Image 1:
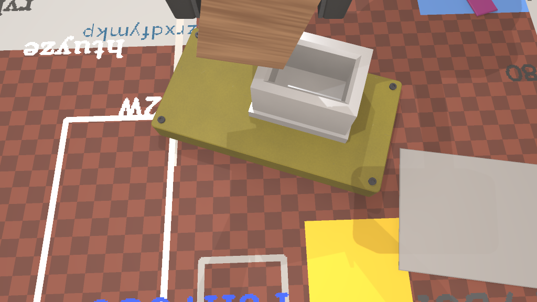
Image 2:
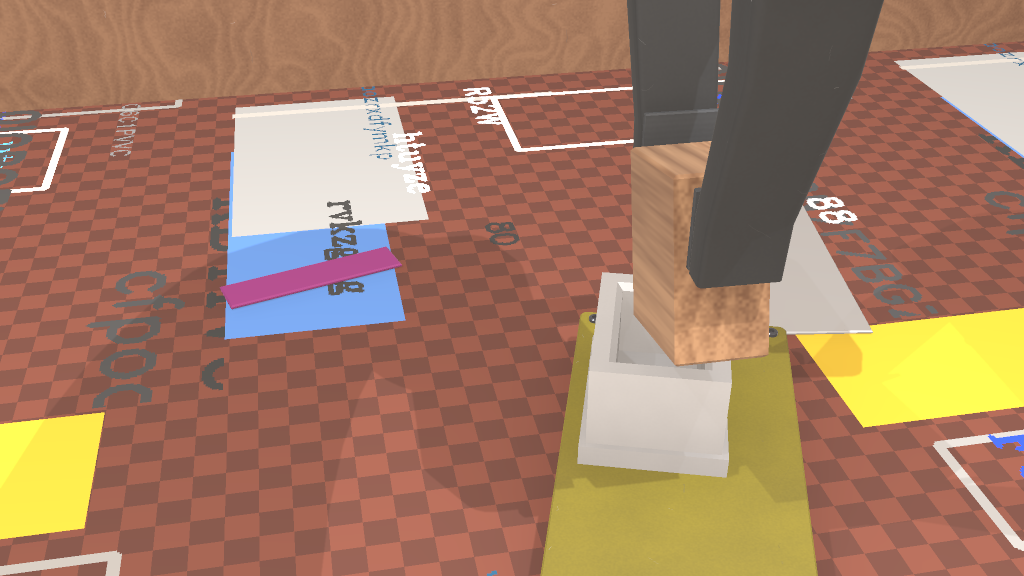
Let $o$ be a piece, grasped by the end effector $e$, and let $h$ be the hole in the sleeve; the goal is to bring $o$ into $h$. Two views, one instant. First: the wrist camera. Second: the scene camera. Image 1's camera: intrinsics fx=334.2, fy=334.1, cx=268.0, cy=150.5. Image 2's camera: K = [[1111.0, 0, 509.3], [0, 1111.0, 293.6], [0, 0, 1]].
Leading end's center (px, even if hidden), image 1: (241, 41)
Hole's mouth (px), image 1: (313, 68)
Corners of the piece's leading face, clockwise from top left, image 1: (201, 14), (280, 28), (280, 68), (198, 56)
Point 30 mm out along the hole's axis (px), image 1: (321, 30)
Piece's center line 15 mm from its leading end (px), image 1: (247, 20)
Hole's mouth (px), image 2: (662, 323)
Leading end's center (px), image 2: (697, 336)
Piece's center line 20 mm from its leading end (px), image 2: (697, 265)
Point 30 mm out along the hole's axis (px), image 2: (670, 237)
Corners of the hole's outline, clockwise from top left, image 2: (623, 285), (704, 291), (705, 365), (616, 358)
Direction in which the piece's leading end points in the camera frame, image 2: [0.05, 0.95, 0.31]
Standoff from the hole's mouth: 19 mm
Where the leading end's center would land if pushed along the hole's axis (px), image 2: (690, 394)
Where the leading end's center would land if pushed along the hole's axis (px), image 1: (244, 64)

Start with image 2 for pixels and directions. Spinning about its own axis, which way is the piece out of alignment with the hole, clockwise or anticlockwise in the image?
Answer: It's out anticlockwise.

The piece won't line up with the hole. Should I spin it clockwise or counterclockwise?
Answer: Spin it 17° clockwise.

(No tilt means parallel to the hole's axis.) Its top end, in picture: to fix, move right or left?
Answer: right

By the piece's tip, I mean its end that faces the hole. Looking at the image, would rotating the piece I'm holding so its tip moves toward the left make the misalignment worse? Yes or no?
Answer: No

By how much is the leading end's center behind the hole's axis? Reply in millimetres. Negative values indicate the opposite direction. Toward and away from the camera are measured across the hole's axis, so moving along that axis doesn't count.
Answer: -34

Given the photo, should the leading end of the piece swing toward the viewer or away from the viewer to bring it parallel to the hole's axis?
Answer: Away

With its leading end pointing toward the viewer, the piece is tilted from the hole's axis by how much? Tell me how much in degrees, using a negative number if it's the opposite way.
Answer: 13
